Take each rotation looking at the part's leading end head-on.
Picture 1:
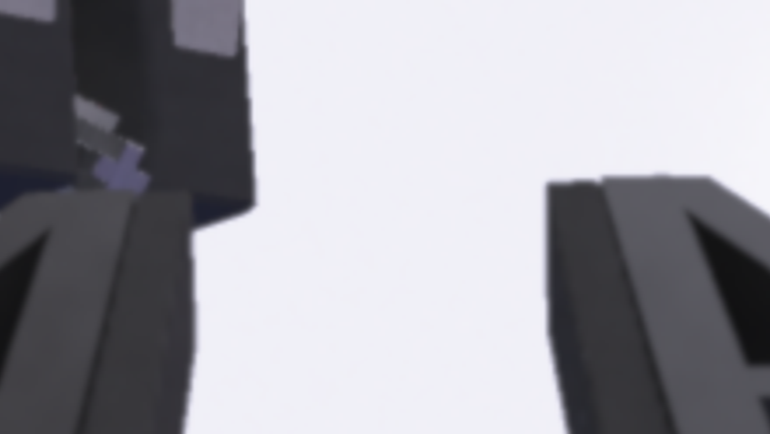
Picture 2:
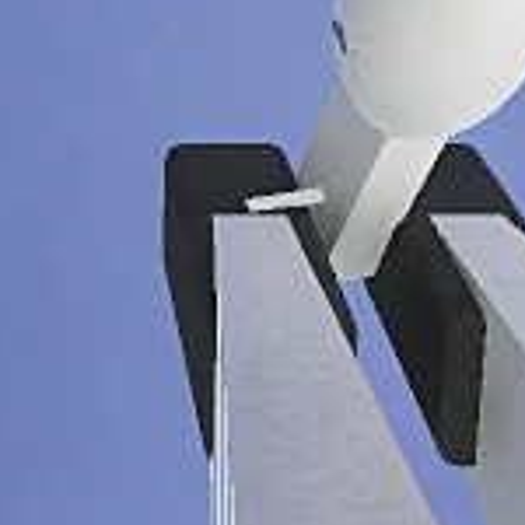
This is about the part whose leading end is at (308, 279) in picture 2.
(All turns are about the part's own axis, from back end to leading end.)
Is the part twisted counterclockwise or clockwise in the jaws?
clockwise
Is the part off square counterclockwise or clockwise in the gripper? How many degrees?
12° clockwise
